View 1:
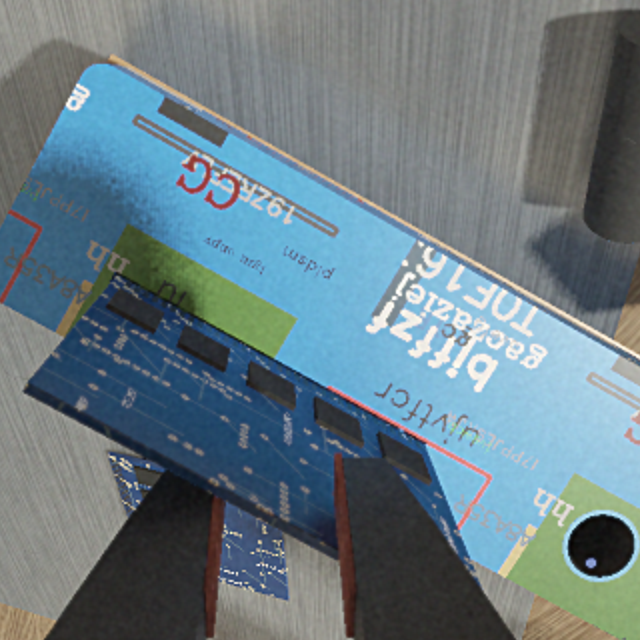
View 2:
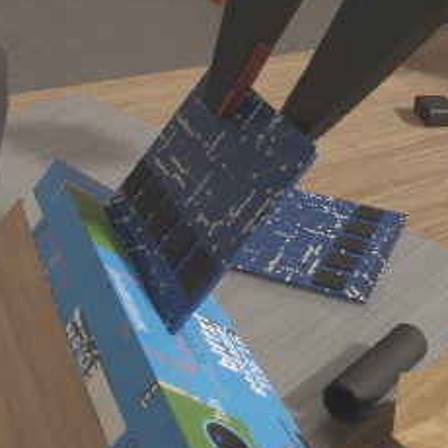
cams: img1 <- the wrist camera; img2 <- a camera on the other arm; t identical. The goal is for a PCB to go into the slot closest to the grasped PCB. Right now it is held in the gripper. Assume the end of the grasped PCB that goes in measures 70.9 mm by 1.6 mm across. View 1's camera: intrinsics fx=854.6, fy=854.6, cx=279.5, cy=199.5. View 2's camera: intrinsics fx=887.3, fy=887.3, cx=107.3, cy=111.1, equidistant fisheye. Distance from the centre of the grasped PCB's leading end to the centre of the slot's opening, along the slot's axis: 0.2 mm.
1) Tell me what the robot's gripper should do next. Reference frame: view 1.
It's lined up and straight, so guide it straight in.
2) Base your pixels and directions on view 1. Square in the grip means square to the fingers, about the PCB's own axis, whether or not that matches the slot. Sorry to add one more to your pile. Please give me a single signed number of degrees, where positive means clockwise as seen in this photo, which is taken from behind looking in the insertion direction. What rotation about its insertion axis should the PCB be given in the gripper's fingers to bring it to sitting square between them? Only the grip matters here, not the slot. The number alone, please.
-30
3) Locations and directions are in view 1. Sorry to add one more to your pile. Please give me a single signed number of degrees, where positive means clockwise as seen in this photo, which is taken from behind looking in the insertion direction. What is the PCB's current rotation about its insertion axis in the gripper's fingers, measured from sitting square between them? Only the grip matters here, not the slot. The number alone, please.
30
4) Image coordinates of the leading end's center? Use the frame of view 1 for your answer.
(271, 364)
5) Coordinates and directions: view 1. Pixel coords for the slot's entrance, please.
(270, 363)
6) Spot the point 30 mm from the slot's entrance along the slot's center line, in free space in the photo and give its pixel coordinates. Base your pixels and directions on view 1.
(268, 422)
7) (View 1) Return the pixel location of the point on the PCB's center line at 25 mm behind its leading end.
(269, 412)
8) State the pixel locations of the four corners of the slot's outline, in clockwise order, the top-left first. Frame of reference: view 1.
(117, 271), (425, 441), (418, 452), (111, 283)
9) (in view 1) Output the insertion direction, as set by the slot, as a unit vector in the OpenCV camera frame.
[0.00, -0.14, 0.99]
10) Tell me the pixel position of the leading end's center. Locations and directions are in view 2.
(135, 264)
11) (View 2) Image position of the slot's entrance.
(135, 264)
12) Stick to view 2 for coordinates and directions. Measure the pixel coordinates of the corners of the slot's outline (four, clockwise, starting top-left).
(102, 206), (108, 210), (175, 336), (168, 332)
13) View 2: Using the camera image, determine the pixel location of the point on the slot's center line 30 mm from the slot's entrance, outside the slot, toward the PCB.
(197, 184)
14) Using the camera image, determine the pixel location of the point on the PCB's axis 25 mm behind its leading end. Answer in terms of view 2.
(187, 198)
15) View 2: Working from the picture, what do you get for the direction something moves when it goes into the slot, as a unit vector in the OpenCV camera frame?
[-0.58, 0.79, 0.17]
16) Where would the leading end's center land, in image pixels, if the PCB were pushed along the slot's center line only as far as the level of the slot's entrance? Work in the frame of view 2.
(135, 264)
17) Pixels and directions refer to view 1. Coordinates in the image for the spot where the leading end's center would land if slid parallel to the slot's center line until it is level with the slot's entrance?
(271, 364)
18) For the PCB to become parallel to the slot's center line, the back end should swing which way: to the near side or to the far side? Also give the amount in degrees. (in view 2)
0°
